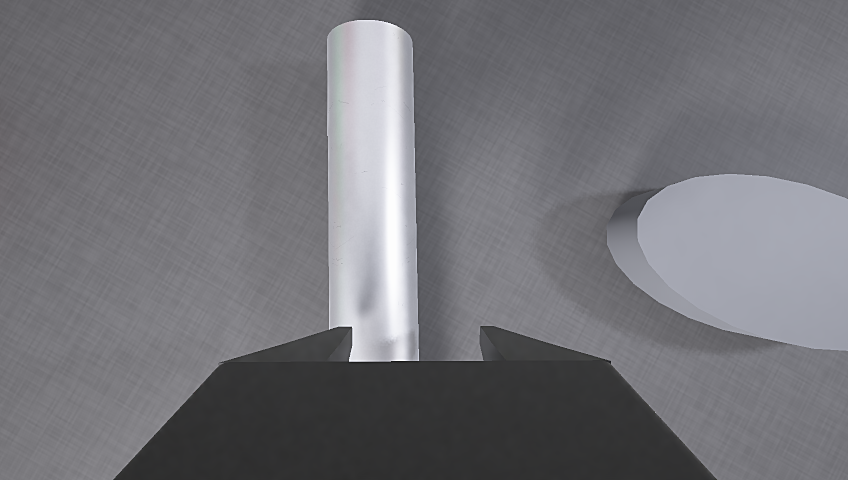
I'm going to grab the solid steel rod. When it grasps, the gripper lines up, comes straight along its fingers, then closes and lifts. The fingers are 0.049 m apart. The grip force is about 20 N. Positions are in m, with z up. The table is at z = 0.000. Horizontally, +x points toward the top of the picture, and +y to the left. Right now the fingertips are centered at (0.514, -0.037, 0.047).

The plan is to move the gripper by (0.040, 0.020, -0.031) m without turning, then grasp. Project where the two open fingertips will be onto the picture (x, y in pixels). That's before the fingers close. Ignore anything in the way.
(320, 236) and (426, 236)

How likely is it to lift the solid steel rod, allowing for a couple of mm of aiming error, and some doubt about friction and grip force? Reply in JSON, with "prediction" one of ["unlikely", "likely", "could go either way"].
{"prediction": "could go either way"}
